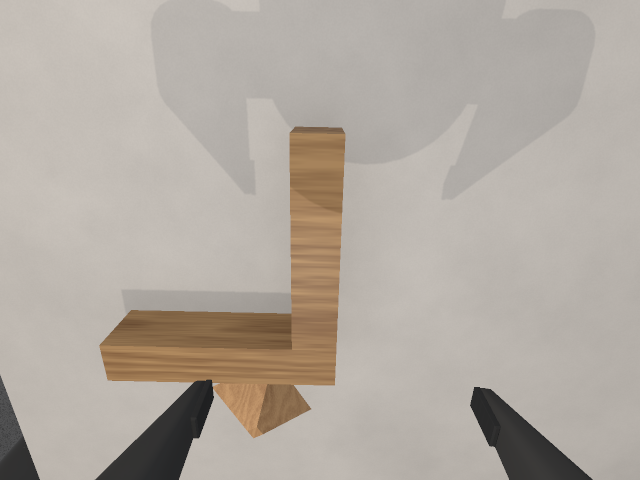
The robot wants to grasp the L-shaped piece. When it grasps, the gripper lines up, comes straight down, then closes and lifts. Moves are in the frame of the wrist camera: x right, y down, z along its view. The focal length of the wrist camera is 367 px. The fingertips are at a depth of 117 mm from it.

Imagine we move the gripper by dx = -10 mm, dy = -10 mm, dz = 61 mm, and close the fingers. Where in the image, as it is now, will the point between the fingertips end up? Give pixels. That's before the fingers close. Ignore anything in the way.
(313, 318)

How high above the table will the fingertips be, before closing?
28 mm

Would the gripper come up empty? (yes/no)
no
